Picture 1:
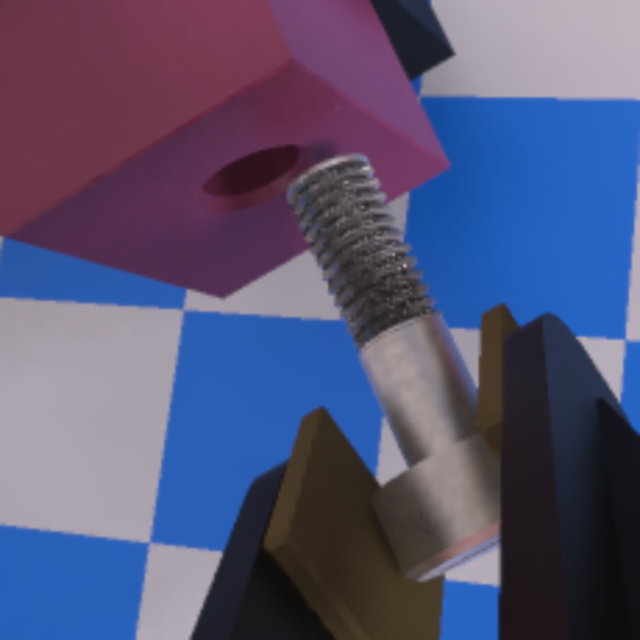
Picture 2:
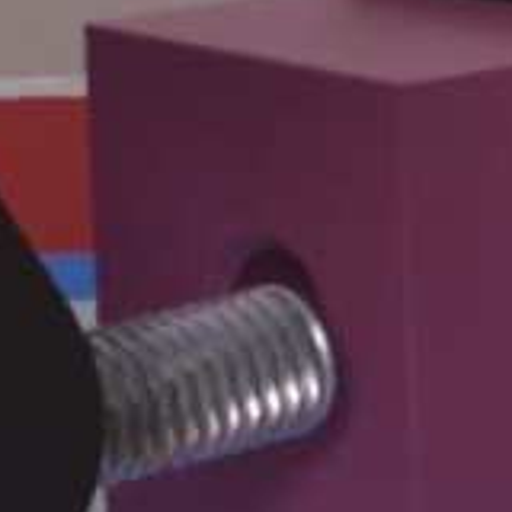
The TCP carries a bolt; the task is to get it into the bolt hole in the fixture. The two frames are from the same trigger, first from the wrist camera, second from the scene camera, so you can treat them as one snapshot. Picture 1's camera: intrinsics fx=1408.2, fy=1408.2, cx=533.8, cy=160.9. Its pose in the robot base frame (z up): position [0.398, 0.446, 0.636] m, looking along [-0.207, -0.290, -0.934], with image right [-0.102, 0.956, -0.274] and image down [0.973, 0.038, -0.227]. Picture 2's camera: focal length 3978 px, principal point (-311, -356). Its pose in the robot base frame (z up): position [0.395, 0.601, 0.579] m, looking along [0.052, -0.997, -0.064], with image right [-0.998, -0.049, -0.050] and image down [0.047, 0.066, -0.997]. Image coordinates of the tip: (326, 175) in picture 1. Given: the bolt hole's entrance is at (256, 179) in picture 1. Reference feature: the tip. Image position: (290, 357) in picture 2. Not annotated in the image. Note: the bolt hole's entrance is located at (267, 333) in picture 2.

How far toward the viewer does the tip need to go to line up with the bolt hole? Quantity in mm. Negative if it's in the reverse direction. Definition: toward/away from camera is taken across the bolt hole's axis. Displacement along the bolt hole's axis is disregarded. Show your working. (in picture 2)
Picture 2: tip at (290, 357), bolt hole at (267, 333)
Picture 1: tip at (326, 175), bolt hole at (256, 179)
Let g be the gap along the axis, d the offset away from picture 2's camera, and s the offset downward in picture 2
s ≈ 1.5 mm
In picture 2 it looks -0.9 mm out along the axis: 0.8 g + 0.59 d = -0.9
In picture 1 it looks 5.6 mm across the axis (right is positive): -0.8 d + 0.6 s = 5.6
Solving: g = 3.2 mm, d = -5.9 mm
=> -5.9

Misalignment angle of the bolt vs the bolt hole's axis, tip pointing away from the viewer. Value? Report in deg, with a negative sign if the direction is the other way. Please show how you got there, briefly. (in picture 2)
If it were straight, the bolt would be seen about 53° from end-on
It's seen about 55° from end-on
Its back end leans 55 - 53 = 2° away from the viewer, so its tip points toward the viewer
=> -2

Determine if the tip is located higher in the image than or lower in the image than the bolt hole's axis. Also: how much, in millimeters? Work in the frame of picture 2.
1.5 mm lower
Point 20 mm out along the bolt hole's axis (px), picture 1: (344, 382)
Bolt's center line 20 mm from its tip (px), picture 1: (422, 383)
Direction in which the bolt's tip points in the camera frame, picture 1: [-0.44, -0.85, 0.29]
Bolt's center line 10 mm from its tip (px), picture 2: (135, 397)
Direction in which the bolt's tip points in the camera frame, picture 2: [0.87, -0.12, 0.49]
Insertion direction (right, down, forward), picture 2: [0.86, -0.08, 0.50]
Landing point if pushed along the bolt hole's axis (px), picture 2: (338, 347)
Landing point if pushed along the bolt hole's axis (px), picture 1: (312, 144)

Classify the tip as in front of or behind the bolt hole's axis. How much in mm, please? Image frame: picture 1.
2.2 mm in front
